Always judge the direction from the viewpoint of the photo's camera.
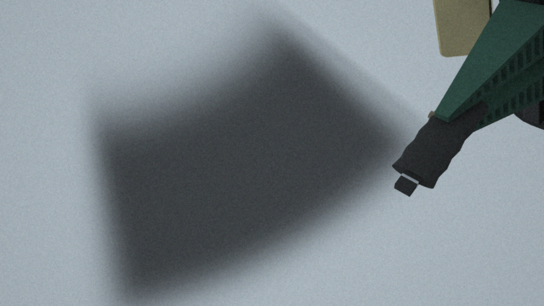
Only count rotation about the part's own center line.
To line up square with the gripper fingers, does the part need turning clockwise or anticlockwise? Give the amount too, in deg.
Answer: Anticlockwise, 18 degrees
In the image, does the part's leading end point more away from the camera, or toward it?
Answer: Toward
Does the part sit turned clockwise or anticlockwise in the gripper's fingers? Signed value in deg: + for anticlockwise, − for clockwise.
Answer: -18
